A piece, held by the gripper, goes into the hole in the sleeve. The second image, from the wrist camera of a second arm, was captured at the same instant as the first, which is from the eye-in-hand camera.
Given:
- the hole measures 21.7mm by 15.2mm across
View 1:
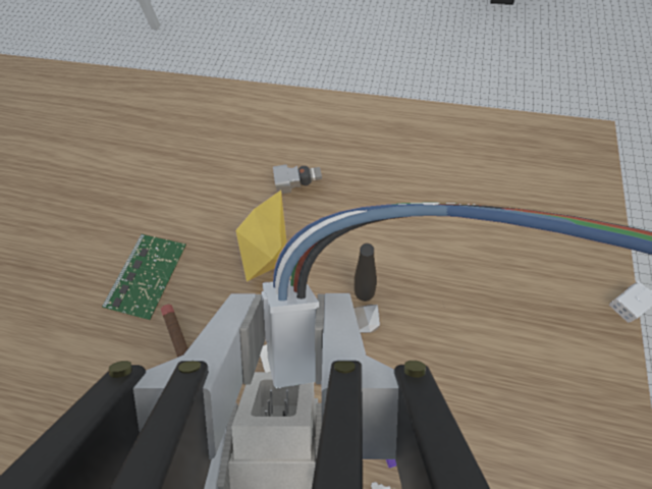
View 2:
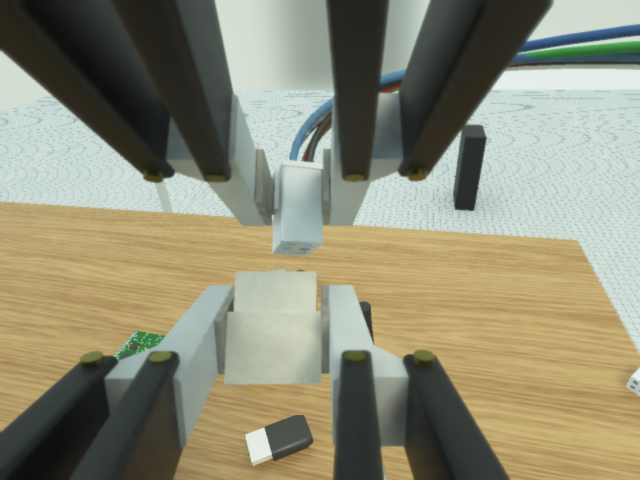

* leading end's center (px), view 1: (291, 368)
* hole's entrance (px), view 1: (276, 396)
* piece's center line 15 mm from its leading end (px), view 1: (290, 329)
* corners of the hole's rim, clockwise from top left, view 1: (260, 379), (300, 379), (295, 416), (249, 416)
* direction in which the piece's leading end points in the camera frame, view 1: [0.01, 0.97, 0.24]
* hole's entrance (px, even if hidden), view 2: (280, 279)
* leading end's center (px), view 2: (296, 248)
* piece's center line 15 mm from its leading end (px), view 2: (296, 208)
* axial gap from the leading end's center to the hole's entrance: 10.9 mm
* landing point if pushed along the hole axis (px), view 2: (296, 279)
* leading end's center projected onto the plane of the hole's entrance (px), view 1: (292, 396)
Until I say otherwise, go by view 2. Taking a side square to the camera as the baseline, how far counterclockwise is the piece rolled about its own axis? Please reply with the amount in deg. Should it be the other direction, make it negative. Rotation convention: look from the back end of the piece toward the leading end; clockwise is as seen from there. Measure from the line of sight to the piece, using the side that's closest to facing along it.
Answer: +11
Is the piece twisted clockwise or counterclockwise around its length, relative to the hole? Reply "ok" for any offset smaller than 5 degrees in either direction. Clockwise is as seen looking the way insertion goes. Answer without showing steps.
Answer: counterclockwise
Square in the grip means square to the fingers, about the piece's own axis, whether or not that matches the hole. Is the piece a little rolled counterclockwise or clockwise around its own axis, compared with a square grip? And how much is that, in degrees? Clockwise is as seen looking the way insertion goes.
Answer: 15 degrees counterclockwise
